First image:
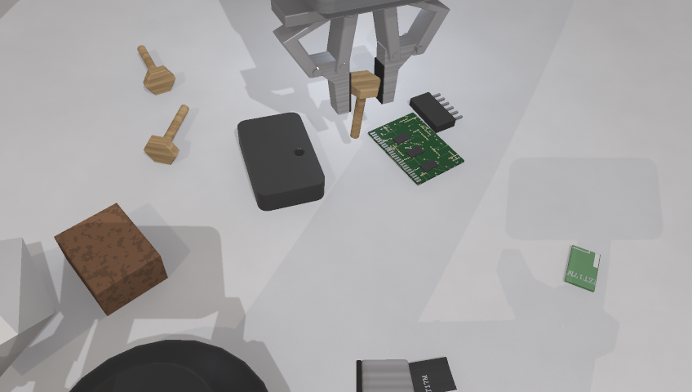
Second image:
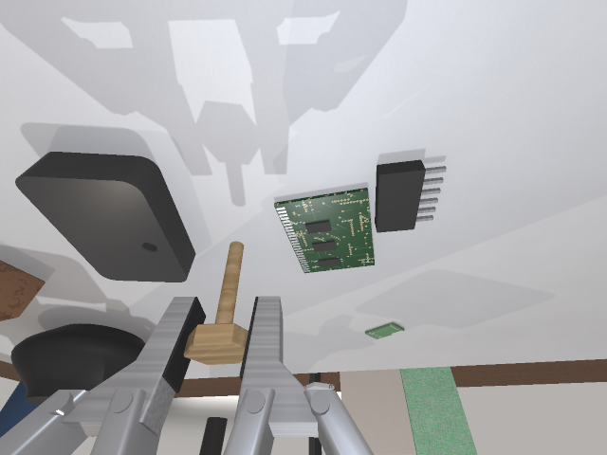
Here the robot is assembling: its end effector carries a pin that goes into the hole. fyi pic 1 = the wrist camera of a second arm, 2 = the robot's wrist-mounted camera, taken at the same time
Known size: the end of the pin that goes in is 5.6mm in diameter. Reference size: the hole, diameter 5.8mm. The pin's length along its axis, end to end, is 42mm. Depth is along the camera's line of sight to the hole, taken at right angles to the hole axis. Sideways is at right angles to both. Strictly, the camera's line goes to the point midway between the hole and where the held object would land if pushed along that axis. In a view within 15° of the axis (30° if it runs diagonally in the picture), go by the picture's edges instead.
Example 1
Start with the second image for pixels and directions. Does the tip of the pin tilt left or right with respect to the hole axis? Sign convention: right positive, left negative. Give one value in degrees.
-3
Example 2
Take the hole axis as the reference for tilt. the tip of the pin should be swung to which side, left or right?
right
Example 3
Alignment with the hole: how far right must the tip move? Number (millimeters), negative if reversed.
-31.2
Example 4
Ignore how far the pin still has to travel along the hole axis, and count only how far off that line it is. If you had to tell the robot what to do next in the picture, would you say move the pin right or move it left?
I'd say move it left.
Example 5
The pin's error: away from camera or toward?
Toward the camera.
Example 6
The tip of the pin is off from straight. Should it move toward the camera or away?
toward
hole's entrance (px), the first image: (299, 152)
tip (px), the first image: (354, 135)
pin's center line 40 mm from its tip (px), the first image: (363, 83)
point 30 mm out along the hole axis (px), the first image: (299, 114)
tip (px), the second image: (236, 245)
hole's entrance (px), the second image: (149, 247)
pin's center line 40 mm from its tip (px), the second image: (219, 347)
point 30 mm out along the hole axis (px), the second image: (112, 318)
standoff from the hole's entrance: 0.3 mm
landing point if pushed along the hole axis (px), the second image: (237, 245)
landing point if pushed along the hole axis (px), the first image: (354, 136)
